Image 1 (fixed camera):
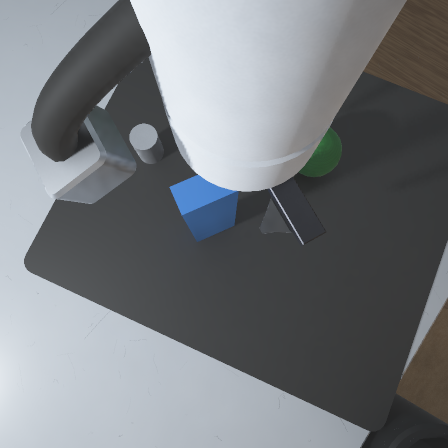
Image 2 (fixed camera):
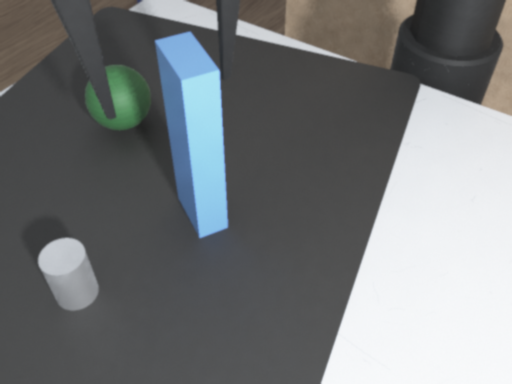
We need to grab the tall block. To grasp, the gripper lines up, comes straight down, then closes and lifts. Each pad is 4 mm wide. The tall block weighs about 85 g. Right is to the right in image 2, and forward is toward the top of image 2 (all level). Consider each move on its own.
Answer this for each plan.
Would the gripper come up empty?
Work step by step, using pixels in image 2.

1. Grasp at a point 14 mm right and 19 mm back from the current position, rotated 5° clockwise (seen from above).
Open fingertips: (133, 135) and (247, 102)
Their height above the table: 80 mm
Way in: clear.
The fingers overlap it by 44 mm from their tips.
Width at the pads: 19 mm
Once gripped, the pads press on it head-on.
Weight: about 85 g
Center of mass: (195, 144), 3 mm horizontally from the middle of where it's gripped
The pads can hold that.
Answer: No

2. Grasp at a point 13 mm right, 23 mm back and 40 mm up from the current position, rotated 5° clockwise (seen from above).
Open fingertips: (117, 80) and (244, 47)
Their height above the table: 120 mm
Way in: clear.
The fingers overlap it by 4 mm from their tips.
Width at the pads: 19 mm
Once gripped, the pads press on it head-on.
Weight: about 85 g
Center of mass: (195, 144), 1 mm horizontally from the middle of where it's gripped
The pads can hold that.
Answer: No

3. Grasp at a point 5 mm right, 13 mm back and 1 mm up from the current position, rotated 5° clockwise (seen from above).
Open fingertips: (118, 126) and (231, 94)
Their height above the table: 81 mm
Way in: clear.
The fingers overlap it by 43 mm from their tips.
Width at the pads: 20 mm
Once gripped, the pads press on it head-on.
Weight: about 85 g
Center of mass: (195, 144), 13 mm horizontally from the middle of where it's gripped
The pads can hold that.
Answer: No

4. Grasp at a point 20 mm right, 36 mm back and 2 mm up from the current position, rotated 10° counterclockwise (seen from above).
Open fingertips: (146, 163) and (248, 108)
Their height above the table: 82 mm
Way in: clear.
The fingers overlap it by 42 mm from their tips.
Width at the pads: 21 mm
Once gripped, the pads press on it about 15° from head-on.
Weight: about 85 g
Center of mass: (195, 144), 14 mm horizontally from the middle of where it's gripped
The pads can hold that.
Answer: No

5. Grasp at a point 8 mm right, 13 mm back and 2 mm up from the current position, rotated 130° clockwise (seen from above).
Open fingertips: (166, 148) and (197, 72)
Their height above the table: 82 mm
Way in: clear.
The fingers overlap it by 42 mm from their tips.
They meet a corner or a slope.
That's too steep for friction to hold.
Answer: Yes

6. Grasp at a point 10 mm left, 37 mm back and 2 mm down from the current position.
Open fingertips: (85, 163) and (202, 120)
Their height above the table: 78 mm
Way in: a finger hits the tall block at (198, 53).
Answer: Yes

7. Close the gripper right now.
Open fingertips: (115, 115) and (221, 79)
Their height above the table: 80 mm
Way in: clear.
Between the pads: nothing. They close 5 mm to the side of it.
Answer: Yes

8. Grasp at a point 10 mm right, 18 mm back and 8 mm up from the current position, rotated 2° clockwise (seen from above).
Open fingertips: (125, 123) and (238, 87)
Their height above the table: 88 mm
Way in: clear.
The fingers overlap it by 36 mm from their tips.
Width at the pads: 19 mm
Once gripped, the pads press on it head-on.
Weight: about 85 g
Center of mass: (195, 144), 6 mm horizontally from the middle of where it's gripped
The pads can hold that.
Answer: No
